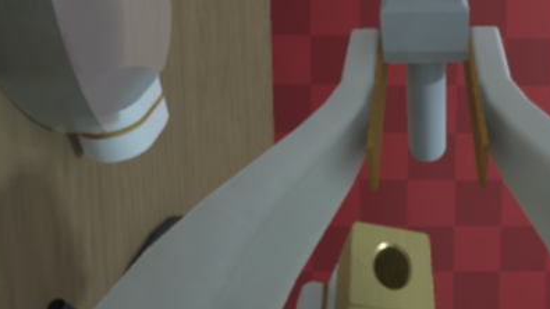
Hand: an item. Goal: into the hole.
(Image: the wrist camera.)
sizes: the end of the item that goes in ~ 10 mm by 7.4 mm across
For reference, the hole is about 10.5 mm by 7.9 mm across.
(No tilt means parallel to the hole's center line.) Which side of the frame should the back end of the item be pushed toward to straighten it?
Right

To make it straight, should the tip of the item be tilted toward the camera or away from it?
The tip should be tilted 6° toward the camera.

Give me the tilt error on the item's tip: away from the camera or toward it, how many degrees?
Away from the camera, 6°

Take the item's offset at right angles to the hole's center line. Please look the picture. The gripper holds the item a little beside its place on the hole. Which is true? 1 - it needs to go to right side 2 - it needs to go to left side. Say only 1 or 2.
1

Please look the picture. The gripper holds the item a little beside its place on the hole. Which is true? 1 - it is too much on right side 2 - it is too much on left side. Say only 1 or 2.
2

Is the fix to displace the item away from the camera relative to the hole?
No
